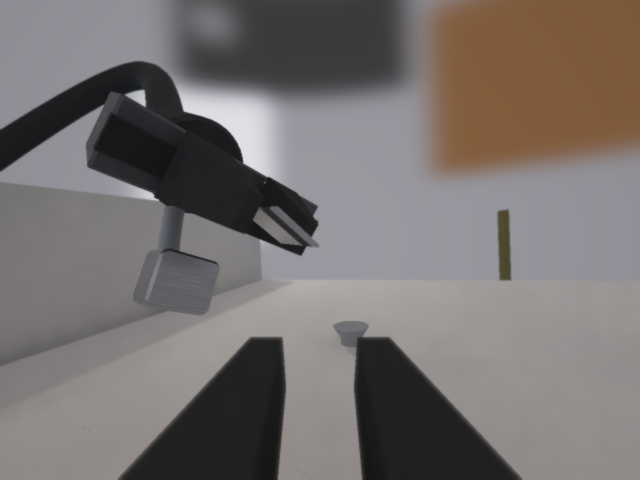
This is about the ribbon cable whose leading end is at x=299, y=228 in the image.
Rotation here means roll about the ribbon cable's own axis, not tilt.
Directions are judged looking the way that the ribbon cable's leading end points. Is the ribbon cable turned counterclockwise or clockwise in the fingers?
counterclockwise
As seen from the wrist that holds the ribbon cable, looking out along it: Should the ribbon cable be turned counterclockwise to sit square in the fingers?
no
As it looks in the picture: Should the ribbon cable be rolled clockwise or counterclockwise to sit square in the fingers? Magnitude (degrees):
counterclockwise, 15 degrees
